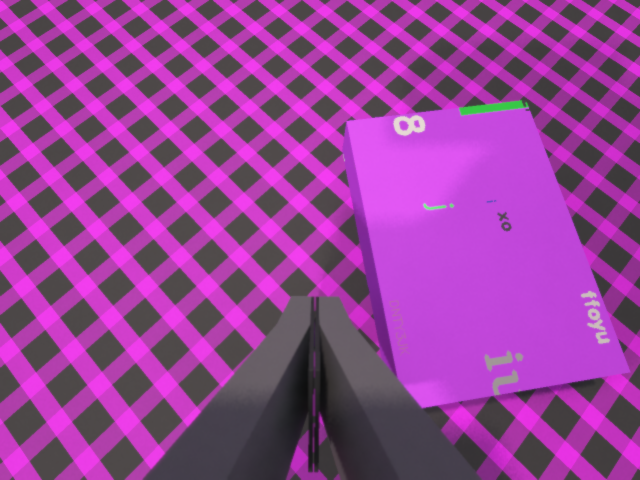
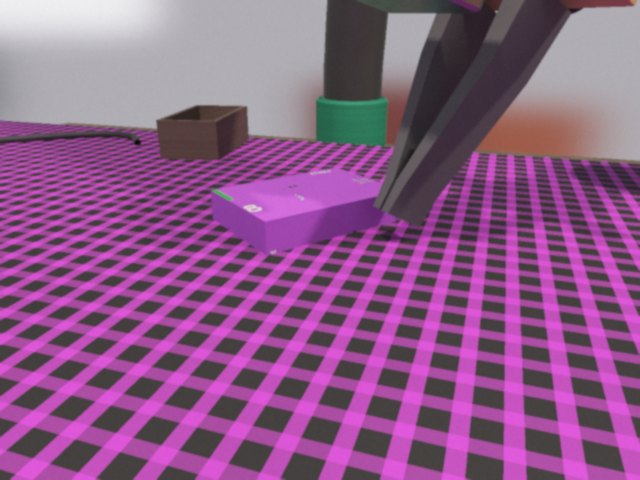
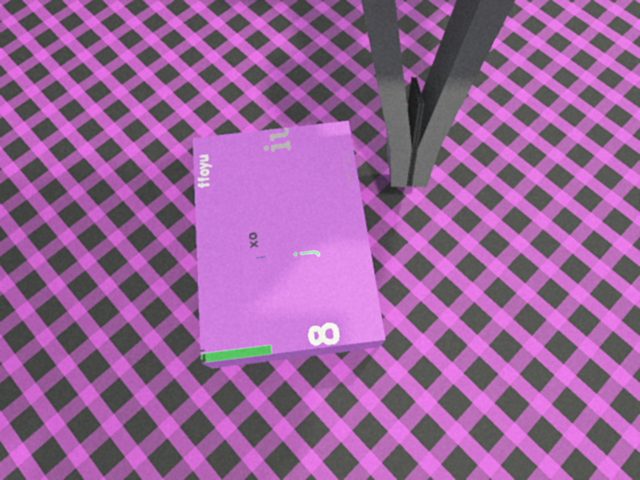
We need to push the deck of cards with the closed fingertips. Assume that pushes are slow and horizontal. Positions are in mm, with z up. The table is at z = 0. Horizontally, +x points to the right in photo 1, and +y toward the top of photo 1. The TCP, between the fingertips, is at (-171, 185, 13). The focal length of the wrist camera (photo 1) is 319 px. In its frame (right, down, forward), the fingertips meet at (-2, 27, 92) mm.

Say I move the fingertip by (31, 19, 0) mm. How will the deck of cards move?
It slides along with almost no turn.

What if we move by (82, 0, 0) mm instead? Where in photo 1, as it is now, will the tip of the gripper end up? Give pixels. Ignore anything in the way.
(593, 332)

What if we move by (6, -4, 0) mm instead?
(337, 349)

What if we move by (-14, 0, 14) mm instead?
(259, 333)

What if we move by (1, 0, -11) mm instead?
(318, 332)

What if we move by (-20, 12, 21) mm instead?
(231, 278)
